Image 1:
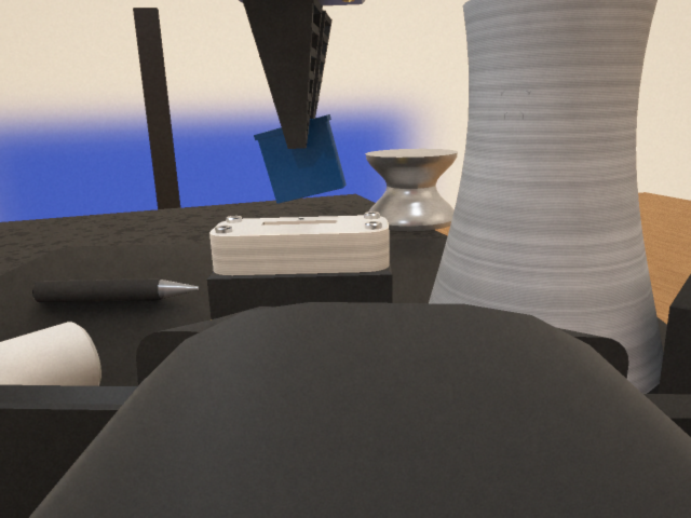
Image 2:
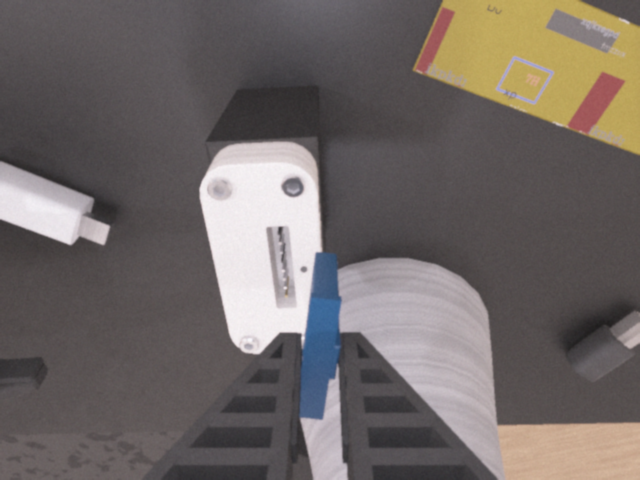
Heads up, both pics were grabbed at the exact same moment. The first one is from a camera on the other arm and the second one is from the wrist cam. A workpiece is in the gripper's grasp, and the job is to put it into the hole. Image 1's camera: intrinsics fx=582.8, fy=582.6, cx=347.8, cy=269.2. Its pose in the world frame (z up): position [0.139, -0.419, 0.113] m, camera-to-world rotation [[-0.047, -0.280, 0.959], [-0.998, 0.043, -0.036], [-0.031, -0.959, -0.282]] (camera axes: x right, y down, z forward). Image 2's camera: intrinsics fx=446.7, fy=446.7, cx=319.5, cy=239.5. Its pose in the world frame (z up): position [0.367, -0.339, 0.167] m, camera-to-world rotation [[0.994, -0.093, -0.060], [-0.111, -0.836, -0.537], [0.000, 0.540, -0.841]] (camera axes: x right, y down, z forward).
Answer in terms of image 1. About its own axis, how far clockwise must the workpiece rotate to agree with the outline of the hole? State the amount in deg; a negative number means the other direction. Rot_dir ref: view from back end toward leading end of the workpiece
-10
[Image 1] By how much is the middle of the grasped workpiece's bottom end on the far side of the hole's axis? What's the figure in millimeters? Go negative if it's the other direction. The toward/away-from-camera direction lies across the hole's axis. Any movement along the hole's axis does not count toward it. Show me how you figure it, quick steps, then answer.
Image 1: leading end at (311, 194), hole at (299, 222)
Image 2: leading end at (319, 300), hole at (282, 269)
Let g be the gap along the axis, d the offset away from image 1's camera, and s the offset to the right in image 1
s ≈ 5.0 mm
In image 1 it looks 10.2 mm out along the axis: 0.98 g + 0.2 d = 10.2
In image 2 it looks 10.4 mm across the axis (right is positive): 0.96 d + 0.28 s = 10.4
Solving: g = 8.5 mm, d = 9.4 mm
=> 9.4
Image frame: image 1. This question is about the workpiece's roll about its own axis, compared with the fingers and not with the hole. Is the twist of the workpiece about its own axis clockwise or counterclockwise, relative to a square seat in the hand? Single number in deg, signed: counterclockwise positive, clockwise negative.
-7
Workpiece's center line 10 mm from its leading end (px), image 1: (304, 168)
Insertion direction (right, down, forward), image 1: [0.03, 0.96, 0.28]
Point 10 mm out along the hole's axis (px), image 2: (279, 293)
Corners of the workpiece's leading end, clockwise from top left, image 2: (315, 250), (337, 253), (323, 346), (303, 344)
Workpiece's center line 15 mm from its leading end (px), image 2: (318, 331)
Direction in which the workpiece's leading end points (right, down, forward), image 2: [0.02, -0.34, 0.94]
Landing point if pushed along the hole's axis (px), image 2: (319, 280)
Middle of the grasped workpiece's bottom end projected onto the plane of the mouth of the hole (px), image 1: (312, 216)
